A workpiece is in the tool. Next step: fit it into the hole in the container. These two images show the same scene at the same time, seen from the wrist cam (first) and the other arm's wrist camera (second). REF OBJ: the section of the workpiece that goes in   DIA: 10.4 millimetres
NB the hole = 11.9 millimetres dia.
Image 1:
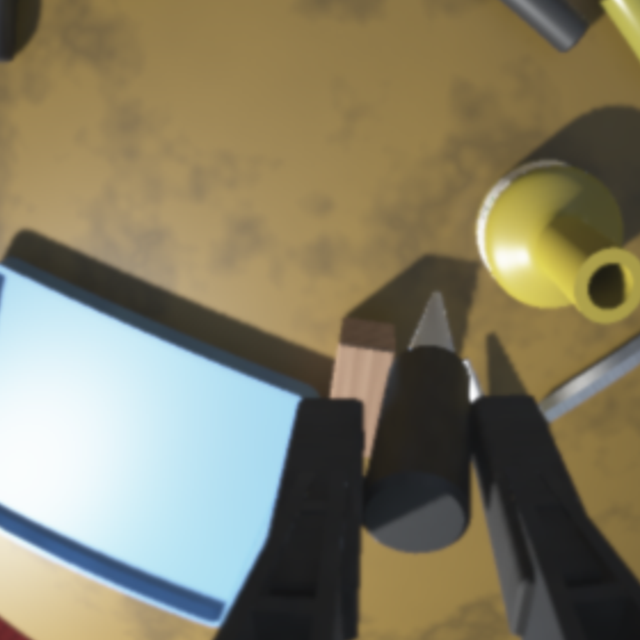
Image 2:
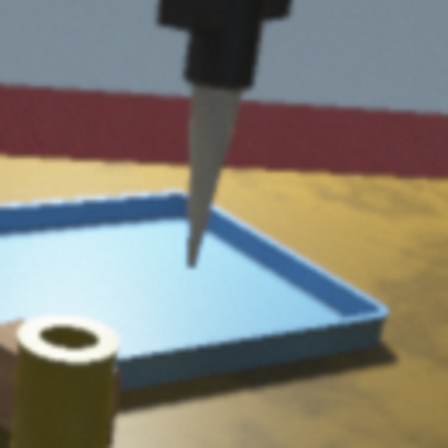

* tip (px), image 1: (436, 296)
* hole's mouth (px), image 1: (610, 286)
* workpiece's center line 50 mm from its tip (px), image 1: (424, 424)
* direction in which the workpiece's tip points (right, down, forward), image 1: [0.14, -0.33, 0.94]
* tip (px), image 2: (191, 267)
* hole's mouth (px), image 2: (69, 337)
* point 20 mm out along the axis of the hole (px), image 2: (79, 233)
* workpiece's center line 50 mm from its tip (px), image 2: (228, 12)
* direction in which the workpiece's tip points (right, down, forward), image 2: [-0.11, 0.91, 0.40]
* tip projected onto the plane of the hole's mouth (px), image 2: (188, 280)
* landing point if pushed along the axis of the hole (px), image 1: (435, 292)
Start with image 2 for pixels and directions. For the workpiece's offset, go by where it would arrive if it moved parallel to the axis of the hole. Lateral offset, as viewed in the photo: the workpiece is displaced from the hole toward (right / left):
Right
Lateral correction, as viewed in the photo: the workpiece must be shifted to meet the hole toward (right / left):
Left
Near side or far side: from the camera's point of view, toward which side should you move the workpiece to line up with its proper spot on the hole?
Near side
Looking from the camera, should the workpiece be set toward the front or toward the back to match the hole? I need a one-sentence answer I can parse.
It should be set toward the front.
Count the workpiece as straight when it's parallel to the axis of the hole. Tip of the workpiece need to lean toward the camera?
No
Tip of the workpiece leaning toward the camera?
Yes
